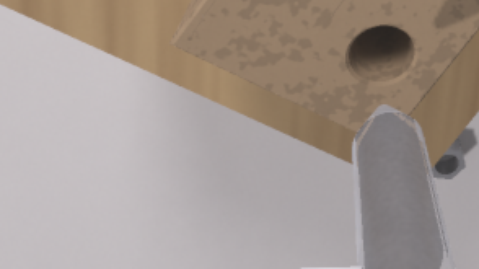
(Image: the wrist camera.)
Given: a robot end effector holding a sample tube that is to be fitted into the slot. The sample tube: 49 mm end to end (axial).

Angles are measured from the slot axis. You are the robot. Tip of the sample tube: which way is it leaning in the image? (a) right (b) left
b

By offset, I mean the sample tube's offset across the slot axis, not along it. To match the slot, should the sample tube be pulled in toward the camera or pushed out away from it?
Pulled in

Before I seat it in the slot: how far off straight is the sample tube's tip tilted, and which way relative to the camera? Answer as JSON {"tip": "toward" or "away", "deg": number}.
{"tip": "away", "deg": 10}

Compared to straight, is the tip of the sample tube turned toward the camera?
No
